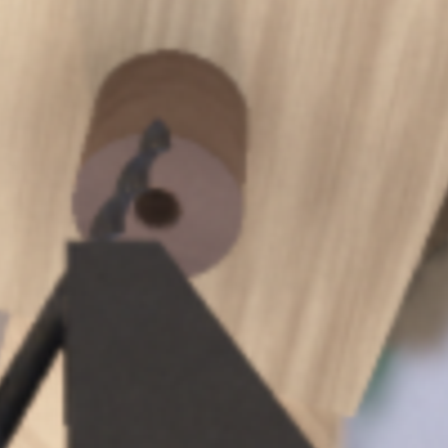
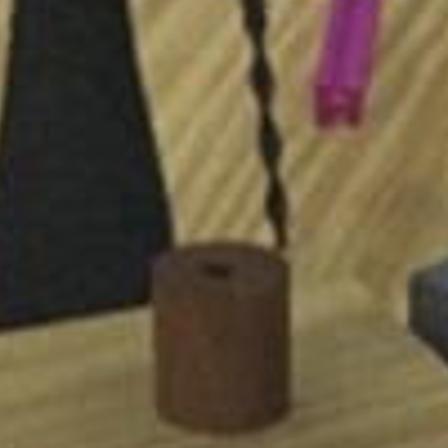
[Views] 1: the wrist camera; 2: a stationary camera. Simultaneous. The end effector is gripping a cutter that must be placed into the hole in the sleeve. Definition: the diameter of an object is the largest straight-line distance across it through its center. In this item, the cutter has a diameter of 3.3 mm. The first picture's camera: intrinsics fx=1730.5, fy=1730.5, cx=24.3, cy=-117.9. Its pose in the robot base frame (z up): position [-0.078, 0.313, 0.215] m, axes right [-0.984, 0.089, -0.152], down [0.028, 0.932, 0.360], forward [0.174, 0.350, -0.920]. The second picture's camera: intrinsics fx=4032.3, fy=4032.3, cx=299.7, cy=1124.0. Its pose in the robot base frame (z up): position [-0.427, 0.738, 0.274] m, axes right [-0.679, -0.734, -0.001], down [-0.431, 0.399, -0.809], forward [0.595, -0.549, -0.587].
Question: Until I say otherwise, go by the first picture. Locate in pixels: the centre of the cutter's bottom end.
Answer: (162, 131)
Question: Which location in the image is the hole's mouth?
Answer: (156, 209)
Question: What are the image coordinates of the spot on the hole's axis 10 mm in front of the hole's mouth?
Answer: (148, 262)
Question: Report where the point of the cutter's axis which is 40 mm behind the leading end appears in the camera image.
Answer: (37, 354)
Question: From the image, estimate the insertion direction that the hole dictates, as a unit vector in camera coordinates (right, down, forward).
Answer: [0.15, -0.36, 0.92]
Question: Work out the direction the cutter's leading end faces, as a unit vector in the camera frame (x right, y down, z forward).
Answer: [0.33, -0.34, 0.88]
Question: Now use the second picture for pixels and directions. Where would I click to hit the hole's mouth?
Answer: (221, 268)
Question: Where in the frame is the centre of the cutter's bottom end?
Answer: (281, 248)
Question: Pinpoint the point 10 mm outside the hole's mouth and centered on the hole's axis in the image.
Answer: (220, 196)
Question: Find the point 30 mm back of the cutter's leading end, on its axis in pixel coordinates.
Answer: (254, 19)
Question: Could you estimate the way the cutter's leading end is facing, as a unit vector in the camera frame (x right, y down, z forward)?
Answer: [0.11, 0.88, 0.46]
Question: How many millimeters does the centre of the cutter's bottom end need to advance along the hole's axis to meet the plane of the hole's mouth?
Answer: 0 mm
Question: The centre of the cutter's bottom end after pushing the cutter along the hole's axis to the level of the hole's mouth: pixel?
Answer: (281, 251)
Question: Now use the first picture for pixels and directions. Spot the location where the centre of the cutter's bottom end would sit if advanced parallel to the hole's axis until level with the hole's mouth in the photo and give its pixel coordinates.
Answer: (162, 130)
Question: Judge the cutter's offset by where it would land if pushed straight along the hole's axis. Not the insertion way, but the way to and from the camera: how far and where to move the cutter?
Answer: 10 mm farther from the camera
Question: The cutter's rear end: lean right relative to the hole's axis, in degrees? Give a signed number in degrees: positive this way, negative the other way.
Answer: -11
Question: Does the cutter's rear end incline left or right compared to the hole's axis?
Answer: Left
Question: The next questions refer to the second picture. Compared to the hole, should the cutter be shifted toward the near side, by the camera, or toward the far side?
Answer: Toward the near side, 5 mm.
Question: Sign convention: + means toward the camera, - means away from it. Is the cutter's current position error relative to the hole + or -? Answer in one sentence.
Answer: The error is -.
